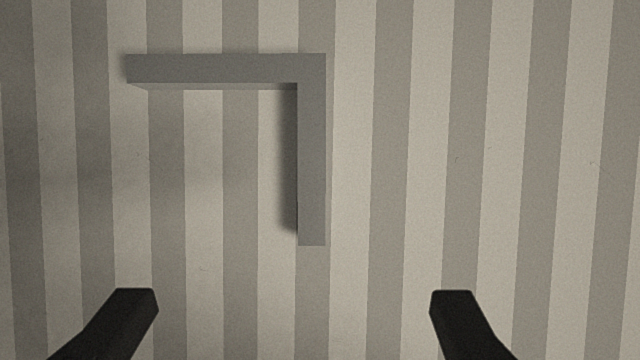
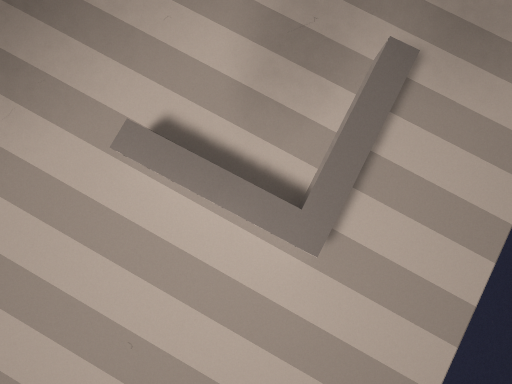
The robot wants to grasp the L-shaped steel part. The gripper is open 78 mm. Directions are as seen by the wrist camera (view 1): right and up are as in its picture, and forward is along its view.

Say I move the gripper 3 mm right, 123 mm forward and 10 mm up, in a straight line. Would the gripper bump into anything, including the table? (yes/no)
no

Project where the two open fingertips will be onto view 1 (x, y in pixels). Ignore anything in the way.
(252, 217) and (371, 218)

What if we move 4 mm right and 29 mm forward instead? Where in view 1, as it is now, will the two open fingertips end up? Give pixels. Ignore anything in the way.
(204, 272) and (414, 273)

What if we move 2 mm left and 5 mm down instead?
(150, 316) and (422, 318)

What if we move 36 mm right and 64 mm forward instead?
(296, 251) and (460, 252)

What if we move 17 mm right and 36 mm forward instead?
(245, 267) and (444, 268)
